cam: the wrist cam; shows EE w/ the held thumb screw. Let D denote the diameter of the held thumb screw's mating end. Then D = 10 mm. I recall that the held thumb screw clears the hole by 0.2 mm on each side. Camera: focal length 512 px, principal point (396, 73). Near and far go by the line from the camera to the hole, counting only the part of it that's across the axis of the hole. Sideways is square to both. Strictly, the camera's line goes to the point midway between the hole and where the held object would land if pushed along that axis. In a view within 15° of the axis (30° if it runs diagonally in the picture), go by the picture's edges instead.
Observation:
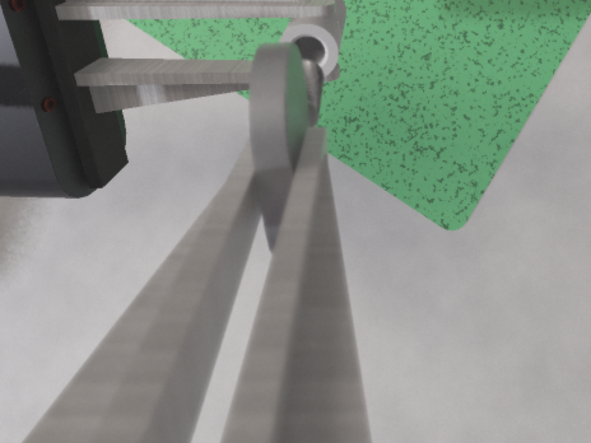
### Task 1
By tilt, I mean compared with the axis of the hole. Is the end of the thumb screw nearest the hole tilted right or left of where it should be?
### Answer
left
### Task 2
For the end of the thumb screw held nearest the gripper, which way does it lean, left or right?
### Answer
right
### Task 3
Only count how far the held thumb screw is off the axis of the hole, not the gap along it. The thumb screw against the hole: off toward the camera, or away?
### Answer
toward the camera
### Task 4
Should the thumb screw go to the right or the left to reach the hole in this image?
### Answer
The left
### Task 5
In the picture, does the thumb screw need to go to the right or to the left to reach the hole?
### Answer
It needs to go to the left.
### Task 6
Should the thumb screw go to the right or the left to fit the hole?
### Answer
It should go to the left.
